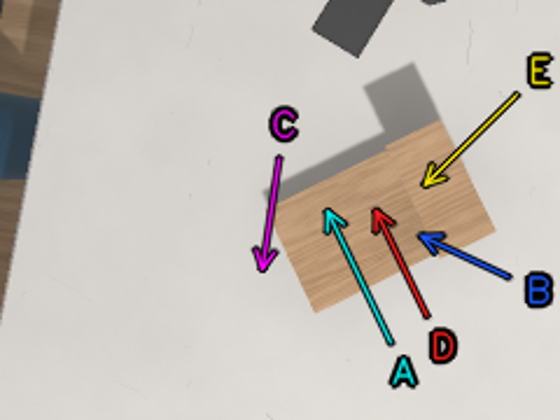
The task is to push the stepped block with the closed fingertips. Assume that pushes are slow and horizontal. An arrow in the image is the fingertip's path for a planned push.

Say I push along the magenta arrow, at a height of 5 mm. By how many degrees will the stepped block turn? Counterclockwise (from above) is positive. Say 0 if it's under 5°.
23

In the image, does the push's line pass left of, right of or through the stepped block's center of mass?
Left of it

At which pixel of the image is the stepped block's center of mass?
[404, 205]
